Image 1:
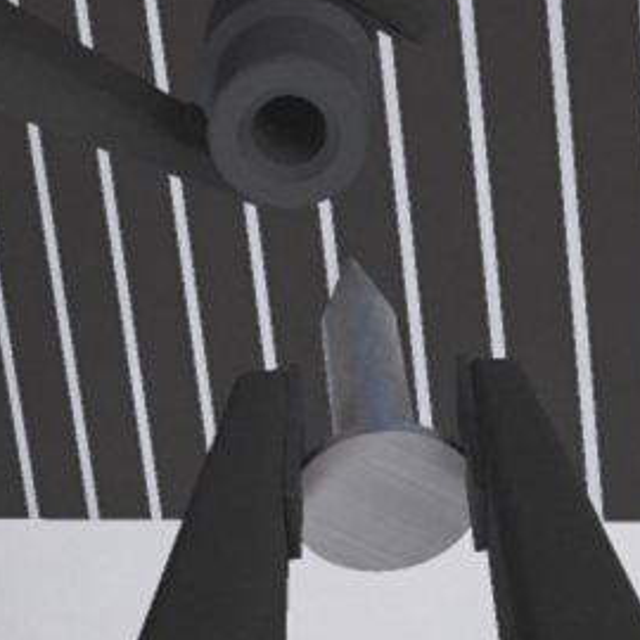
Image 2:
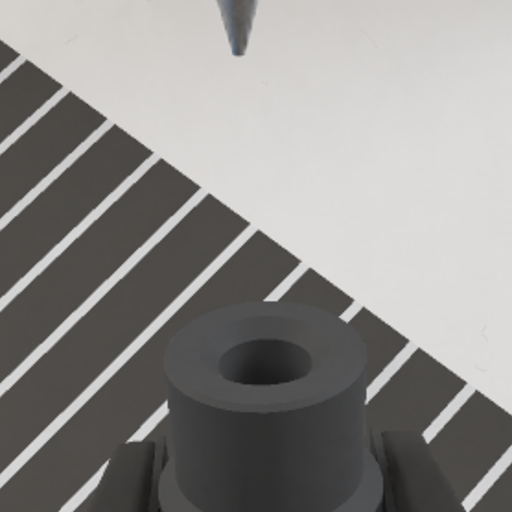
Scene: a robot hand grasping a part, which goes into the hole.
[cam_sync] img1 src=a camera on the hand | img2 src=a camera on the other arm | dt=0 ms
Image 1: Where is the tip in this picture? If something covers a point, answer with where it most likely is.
(349, 262)
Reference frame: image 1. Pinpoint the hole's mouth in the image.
(289, 136)
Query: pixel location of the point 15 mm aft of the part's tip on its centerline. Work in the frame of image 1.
(366, 377)
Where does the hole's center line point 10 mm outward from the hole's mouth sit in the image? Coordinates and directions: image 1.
(288, 186)
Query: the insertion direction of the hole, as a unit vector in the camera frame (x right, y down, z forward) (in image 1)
[-0.02, -0.58, 0.82]
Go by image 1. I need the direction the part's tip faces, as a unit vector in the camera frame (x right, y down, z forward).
[-0.07, -0.63, 0.77]
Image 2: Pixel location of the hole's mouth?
(264, 349)
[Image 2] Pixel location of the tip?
(239, 54)
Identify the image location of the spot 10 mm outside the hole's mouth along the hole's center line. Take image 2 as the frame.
(259, 219)
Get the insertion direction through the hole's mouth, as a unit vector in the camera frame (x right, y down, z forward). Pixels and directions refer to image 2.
[0.04, 0.79, 0.61]
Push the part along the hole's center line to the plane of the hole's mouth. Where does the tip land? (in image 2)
(251, 313)
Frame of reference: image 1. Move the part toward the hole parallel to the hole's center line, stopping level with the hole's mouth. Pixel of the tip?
(343, 158)
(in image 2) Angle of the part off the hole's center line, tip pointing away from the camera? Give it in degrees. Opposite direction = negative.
-4.4
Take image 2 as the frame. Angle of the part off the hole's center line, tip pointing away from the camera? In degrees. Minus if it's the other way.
-4.4
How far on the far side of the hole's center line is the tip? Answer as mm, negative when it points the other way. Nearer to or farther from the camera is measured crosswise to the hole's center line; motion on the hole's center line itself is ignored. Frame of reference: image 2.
5.2
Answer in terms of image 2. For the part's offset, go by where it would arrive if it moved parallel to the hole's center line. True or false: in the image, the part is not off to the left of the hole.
False
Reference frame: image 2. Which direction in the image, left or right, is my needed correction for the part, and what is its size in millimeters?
Right, 0.8 mm
